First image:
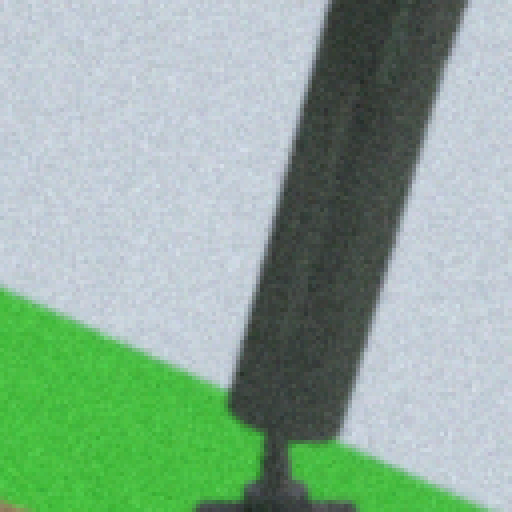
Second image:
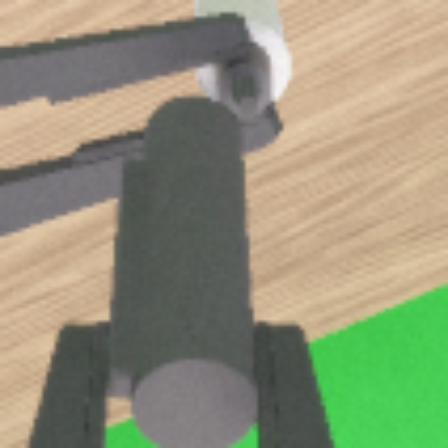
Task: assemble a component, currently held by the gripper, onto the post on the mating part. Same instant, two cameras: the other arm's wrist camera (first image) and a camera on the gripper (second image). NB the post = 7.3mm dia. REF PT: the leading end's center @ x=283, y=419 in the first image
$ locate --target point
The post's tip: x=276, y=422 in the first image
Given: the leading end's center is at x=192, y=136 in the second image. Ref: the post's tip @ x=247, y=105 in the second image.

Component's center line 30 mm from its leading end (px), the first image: x=366, y=109
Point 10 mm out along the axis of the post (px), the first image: x=276, y=323
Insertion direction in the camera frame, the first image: [0.00, 0.98, 0.22]
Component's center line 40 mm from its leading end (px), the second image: x=194, y=368
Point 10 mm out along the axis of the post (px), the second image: x=250, y=131
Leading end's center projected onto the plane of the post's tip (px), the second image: x=192, y=130
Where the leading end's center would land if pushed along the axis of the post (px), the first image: x=283, y=443

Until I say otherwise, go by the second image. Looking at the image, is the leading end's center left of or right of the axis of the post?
Left

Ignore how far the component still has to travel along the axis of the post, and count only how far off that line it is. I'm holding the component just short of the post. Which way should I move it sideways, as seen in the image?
Right.

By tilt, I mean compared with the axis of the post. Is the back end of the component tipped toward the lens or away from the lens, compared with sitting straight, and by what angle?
Away from the lens, 14.8°

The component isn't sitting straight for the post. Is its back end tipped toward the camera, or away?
Away

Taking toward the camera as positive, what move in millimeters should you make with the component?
2.6 mm
